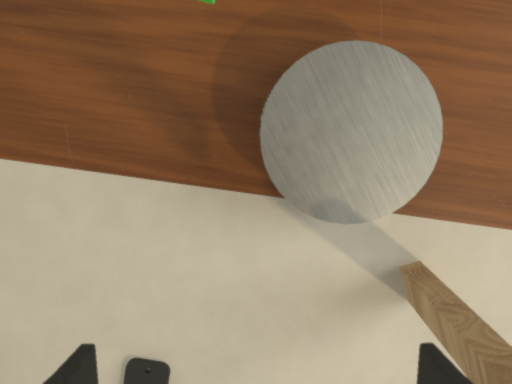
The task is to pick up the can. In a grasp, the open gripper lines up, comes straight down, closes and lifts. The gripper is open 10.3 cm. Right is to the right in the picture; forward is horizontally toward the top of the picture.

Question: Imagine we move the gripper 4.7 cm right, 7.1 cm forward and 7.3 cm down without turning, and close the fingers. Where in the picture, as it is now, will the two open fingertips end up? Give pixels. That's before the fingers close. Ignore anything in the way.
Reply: (247, 134) and (472, 133)

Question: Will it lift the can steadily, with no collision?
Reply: No.
